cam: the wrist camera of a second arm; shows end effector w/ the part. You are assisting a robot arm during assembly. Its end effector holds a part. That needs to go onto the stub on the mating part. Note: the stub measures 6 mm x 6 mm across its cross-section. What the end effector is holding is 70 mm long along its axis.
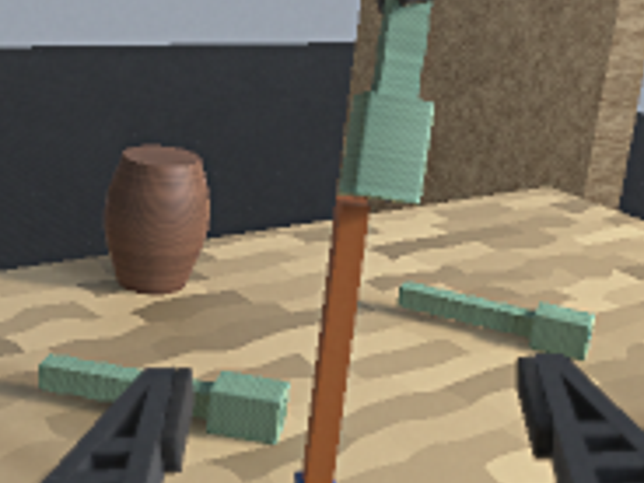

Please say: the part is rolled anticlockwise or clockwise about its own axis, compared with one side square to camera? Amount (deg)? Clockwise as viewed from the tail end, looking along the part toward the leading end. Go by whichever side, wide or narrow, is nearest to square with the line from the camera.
Anticlockwise, 13°
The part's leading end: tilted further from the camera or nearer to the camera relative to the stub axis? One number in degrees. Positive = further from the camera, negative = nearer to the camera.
-17
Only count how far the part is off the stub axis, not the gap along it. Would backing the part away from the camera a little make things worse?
No
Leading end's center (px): [378, 198]
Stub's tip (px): [353, 201]
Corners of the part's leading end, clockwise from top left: [337, 192], [351, 193], [420, 204], [402, 202]
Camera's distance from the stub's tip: 22.9 cm
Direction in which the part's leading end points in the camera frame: [-0.15, 0.99, -0.04]
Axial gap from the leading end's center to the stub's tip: 3.6 mm
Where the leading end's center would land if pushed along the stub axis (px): [375, 215]
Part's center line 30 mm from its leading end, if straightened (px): [398, 47]
